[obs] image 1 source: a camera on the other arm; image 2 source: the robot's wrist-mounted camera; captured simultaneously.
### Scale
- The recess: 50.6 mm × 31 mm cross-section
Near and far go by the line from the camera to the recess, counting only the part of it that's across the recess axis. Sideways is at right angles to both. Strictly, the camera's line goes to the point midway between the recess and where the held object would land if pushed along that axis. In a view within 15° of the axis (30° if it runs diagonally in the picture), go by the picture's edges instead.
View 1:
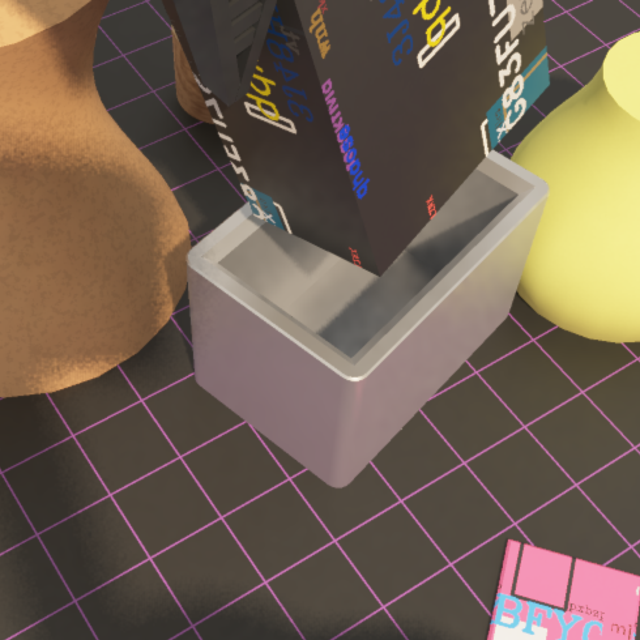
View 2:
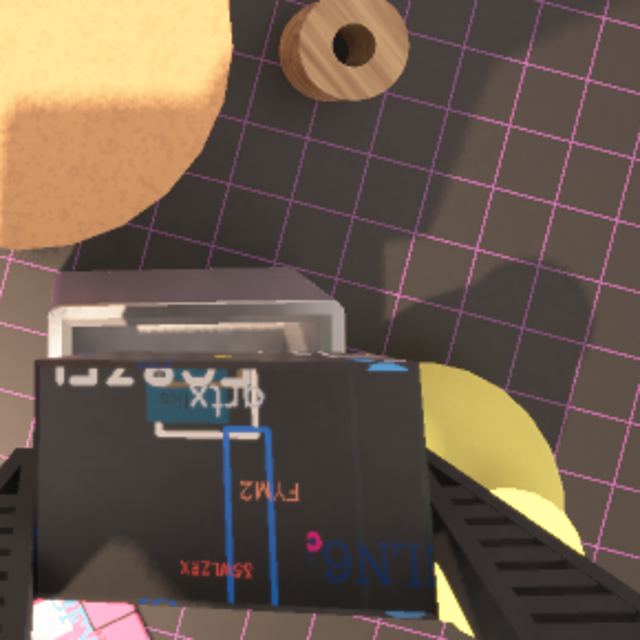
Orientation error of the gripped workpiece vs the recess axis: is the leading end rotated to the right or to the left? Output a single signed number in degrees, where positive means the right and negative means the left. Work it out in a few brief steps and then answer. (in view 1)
Leading end at (401, 154)
30 mm back along its center line: (367, 13)
If it were straight, that would be at (425, 10)
The difference has a component of 57.6 px to the left
At about 6.61 px/mm, that's 57.6 / 6.61 = 8.7 mm
Its rear end leans asin(8.7 / 30) = 17° that way, so its leading end points to the right
Answer: 17
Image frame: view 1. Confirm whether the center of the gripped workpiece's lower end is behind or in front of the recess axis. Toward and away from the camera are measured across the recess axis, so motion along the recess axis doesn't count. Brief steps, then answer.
View 1: leading end at (401, 154), recess at (373, 220)
View 2: leading end at (233, 430), recess at (198, 403)
Let g be the gap along the axis, d the offset away from view 1's camera, and s the offset to the right in view 1
s ≈ 3.2 mm
In view 1 it looks 12.0 mm out along the axis: 0.67 g + 0.75 d - 0.01 s = 12.0
In view 2 it looks 4.4 mm across the axis (right is positive): 0.98 d + 0.19 s = 4.4
Solving: g = 13.6 mm, d = 3.9 mm
Answer: Behind
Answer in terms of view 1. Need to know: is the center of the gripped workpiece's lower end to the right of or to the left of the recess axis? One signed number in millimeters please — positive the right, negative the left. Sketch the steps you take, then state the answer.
Leading end at (401, 154), recess at (373, 220)
Gap along the axis ≈ 13.7 mm
Pushed straight in, it lands at (393, 207)
Its miss has a component of 17.6 px to the right
Scale that way ≈ 5.45 px/mm
Offset = 17.6 / 5.45 = 3.2 mm
Answer: 3.2
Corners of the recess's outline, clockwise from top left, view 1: (217, 255), (390, 108), (521, 187), (352, 351)
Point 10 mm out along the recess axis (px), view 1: (378, 182)
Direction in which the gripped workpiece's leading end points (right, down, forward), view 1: [0.27, 0.54, 0.79]
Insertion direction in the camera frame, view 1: [-0.02, 0.54, 0.84]
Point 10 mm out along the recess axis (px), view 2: (204, 420)
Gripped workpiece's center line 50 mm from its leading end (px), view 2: (226, 468)
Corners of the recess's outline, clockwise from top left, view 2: (71, 328), (321, 324), (324, 478), (74, 482)
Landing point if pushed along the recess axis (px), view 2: (222, 406)
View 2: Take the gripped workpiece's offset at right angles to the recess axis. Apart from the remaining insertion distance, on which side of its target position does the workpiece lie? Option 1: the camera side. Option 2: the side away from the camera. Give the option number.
2
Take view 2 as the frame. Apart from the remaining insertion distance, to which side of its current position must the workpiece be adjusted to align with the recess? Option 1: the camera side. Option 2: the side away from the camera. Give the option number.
1
